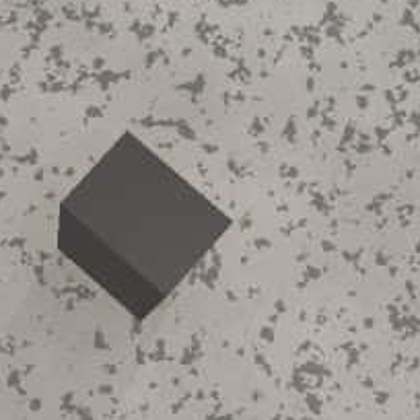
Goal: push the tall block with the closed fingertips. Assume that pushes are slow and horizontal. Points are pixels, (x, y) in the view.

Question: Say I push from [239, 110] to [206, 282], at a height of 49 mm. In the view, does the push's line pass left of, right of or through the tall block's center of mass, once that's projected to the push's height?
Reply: Right of it

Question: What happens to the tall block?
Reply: It slides, and turns clockwise by about 55° (seen from above).
